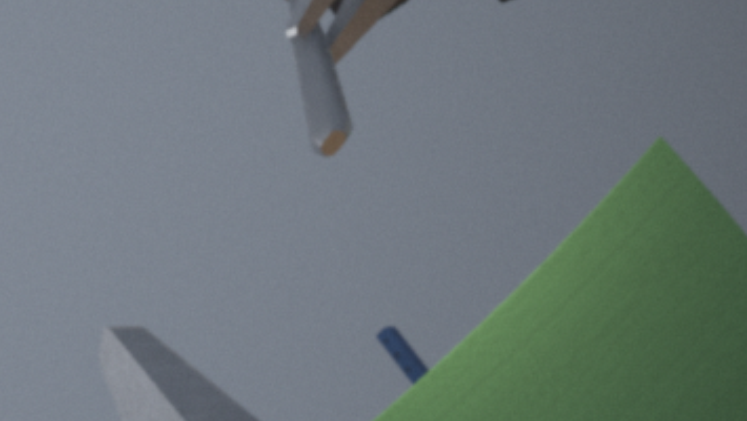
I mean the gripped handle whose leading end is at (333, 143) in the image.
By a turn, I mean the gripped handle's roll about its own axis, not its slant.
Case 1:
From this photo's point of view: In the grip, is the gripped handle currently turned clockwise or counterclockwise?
Counterclockwise
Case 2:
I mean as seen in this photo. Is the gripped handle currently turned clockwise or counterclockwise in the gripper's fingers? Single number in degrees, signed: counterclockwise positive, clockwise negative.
13
